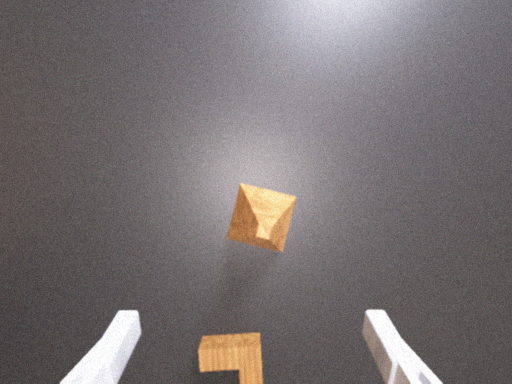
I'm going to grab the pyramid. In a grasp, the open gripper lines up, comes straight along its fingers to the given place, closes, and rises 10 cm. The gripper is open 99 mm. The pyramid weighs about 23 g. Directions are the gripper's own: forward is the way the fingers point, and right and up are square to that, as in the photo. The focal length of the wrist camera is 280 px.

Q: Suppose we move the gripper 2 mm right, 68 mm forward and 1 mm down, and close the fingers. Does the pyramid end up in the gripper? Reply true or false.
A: false

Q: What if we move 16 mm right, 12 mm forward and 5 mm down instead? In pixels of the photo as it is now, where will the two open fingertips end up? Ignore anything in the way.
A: [184, 312] and [386, 312]

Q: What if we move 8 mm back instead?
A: [133, 335] and [370, 335]

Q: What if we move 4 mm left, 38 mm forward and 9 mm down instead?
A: [160, 284] and [330, 285]
